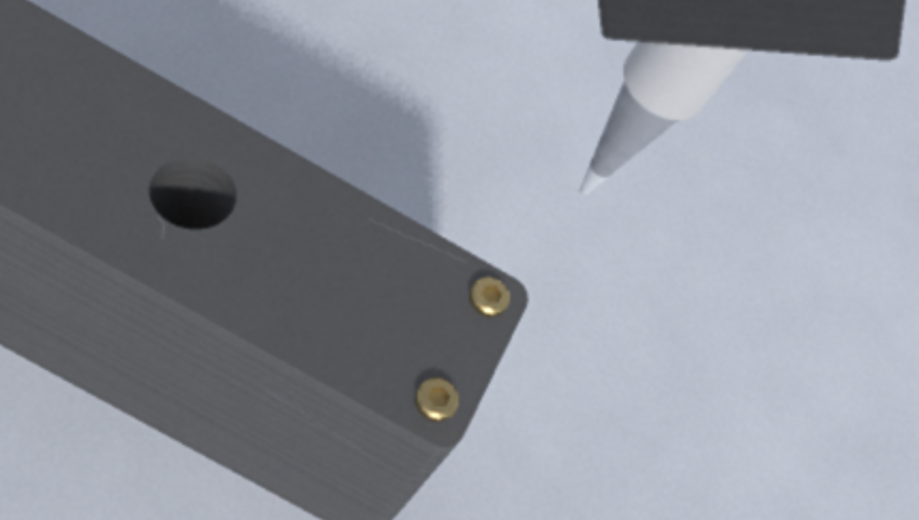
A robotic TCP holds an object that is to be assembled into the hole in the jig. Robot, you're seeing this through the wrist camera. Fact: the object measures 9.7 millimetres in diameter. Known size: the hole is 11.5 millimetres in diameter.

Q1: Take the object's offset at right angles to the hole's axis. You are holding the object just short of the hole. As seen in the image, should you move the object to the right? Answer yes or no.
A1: No

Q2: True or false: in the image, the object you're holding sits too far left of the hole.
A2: False

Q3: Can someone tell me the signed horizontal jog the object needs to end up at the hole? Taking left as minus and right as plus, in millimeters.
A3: -43.9 mm
